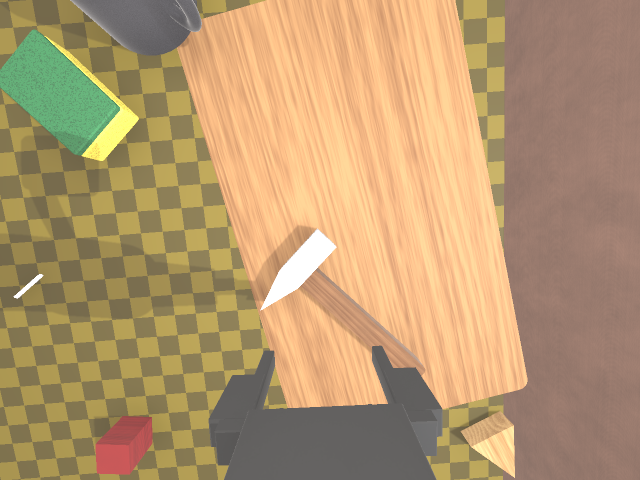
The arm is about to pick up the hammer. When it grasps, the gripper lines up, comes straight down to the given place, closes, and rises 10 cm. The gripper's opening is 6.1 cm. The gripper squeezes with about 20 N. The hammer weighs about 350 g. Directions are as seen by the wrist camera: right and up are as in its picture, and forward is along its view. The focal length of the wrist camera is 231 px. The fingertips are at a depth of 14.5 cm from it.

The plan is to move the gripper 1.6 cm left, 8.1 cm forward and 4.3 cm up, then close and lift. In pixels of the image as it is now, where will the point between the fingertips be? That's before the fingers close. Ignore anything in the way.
(306, 270)

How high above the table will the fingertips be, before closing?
1.0 cm

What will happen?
It's held firmly, and lifts cleanly.

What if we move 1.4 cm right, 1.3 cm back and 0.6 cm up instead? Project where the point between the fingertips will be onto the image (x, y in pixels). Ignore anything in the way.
(348, 357)

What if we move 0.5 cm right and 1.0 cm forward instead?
(330, 348)

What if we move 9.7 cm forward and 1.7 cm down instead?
(322, 326)

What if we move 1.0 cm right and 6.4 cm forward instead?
(333, 320)

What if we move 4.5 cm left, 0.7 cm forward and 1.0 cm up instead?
(255, 336)

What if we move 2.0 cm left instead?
(292, 356)

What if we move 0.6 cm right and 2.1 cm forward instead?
(330, 341)
